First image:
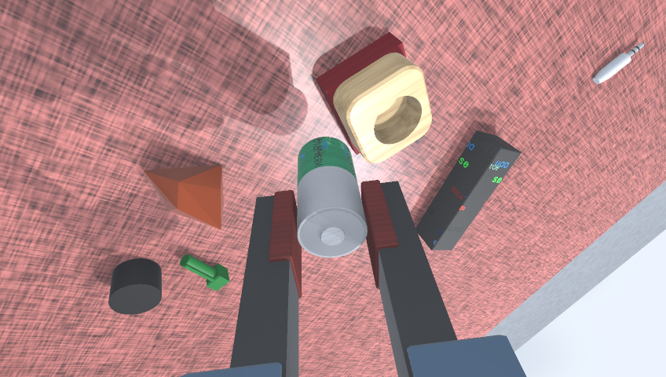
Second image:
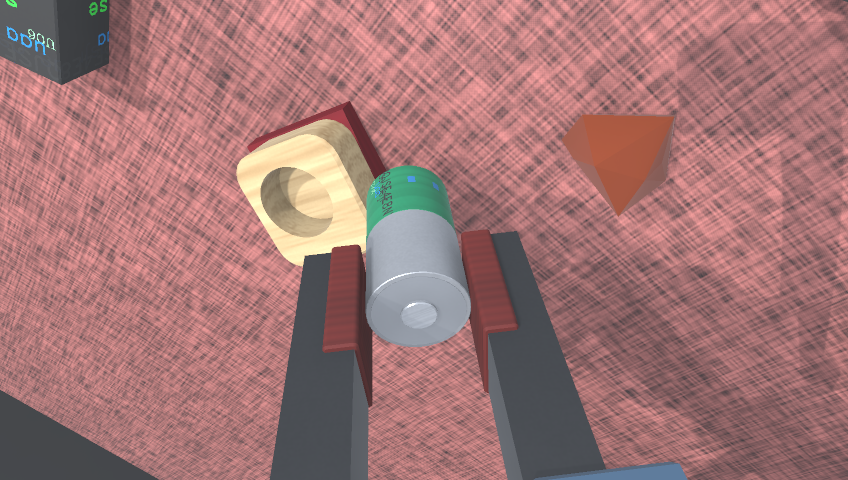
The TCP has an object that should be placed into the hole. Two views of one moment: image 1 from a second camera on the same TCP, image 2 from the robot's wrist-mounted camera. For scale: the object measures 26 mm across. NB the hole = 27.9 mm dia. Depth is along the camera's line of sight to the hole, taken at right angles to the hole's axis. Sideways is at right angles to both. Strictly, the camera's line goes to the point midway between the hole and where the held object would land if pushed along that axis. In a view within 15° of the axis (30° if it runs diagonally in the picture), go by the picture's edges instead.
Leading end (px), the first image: (324, 160)
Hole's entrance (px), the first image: (398, 121)
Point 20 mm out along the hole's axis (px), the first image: (420, 142)
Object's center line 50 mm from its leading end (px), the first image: (332, 234)
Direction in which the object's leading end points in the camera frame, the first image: [-0.08, -0.61, 0.79]
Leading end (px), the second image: (407, 200)
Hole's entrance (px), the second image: (296, 203)
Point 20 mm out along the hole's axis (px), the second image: (268, 231)
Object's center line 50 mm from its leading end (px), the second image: (419, 312)
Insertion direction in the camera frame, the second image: [0.25, -0.51, 0.82]
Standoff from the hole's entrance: 4 mm
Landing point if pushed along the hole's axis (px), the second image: (411, 194)
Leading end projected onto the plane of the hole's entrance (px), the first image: (321, 154)
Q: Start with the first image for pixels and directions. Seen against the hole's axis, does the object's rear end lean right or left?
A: Left
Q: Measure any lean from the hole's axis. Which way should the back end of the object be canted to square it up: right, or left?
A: It should be canted right.
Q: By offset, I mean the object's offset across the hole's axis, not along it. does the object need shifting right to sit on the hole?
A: yes
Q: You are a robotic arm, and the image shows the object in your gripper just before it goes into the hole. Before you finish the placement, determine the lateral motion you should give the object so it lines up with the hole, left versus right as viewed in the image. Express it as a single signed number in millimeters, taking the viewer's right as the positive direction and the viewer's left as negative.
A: +40 mm
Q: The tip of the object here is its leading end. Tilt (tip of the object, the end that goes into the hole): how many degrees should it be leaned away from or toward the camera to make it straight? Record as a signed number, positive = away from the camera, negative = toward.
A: -16°
